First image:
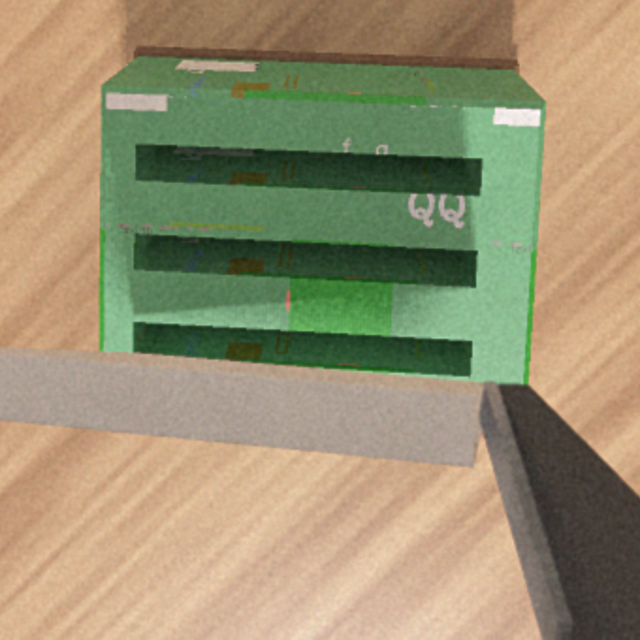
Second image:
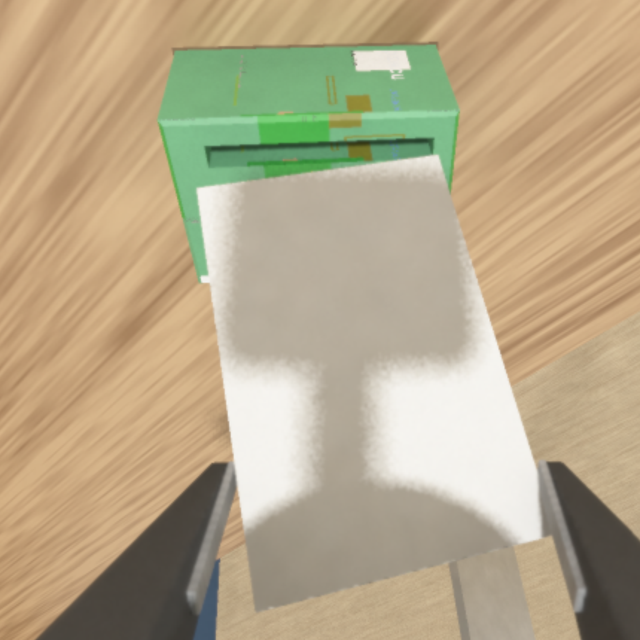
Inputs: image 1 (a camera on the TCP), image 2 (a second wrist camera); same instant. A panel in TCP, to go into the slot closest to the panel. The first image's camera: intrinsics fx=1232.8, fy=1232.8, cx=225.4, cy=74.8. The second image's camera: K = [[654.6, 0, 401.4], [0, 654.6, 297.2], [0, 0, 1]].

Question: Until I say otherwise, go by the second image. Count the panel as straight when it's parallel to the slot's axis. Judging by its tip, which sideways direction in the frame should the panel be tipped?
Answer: Right

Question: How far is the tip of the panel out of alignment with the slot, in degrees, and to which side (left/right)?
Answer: 7 degrees, left

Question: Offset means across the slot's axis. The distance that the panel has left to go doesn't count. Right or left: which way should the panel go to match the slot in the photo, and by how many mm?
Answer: Right, 1 mm

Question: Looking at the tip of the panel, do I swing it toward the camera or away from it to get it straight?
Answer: Away

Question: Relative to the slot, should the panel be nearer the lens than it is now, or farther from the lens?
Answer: Farther

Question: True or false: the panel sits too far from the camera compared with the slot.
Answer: False

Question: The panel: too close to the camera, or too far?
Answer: Too close
